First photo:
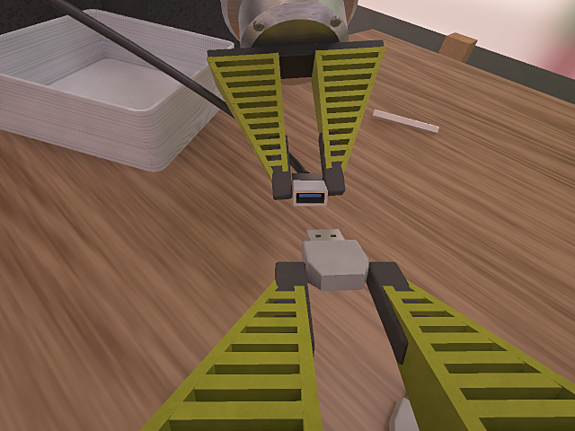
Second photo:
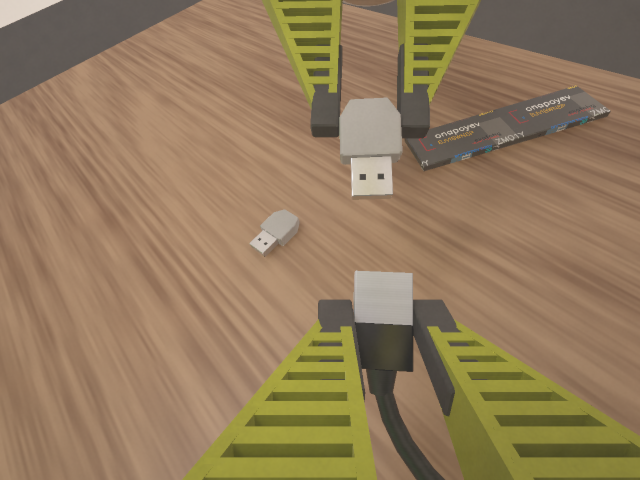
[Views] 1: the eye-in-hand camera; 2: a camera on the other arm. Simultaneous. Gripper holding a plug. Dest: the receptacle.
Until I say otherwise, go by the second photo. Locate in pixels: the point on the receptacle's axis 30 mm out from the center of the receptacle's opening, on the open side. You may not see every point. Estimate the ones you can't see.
x=383, y=169
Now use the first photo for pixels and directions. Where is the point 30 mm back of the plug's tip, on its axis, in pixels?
x=342, y=281
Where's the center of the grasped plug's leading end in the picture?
x=322, y=234
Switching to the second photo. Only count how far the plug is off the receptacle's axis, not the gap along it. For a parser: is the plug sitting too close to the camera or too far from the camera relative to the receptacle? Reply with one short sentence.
It is too far from the camera.
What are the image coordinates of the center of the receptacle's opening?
x=382, y=273
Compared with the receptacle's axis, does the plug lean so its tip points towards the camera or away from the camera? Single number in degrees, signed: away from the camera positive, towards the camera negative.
4
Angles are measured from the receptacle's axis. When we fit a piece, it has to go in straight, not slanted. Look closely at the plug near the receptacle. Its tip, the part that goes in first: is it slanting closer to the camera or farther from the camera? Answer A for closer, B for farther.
B
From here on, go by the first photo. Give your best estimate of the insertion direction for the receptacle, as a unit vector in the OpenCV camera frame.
[-0.01, -0.43, 0.90]
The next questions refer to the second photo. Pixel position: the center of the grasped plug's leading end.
x=371, y=197
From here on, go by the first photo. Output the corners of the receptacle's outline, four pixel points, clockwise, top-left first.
x=296, y=192, x=325, y=193, x=324, y=203, x=295, y=203
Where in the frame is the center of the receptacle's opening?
x=310, y=198
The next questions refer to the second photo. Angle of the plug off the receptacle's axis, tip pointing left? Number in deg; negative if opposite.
-3
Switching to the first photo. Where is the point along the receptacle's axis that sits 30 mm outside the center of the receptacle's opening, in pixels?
x=317, y=231
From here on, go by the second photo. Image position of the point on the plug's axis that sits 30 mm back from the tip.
x=368, y=104
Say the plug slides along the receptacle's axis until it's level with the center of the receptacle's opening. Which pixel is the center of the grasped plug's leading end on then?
x=370, y=275
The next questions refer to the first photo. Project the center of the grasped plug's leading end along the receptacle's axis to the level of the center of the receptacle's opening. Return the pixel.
x=316, y=208
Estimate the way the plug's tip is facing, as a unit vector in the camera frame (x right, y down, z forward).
[-0.07, -0.37, 0.93]
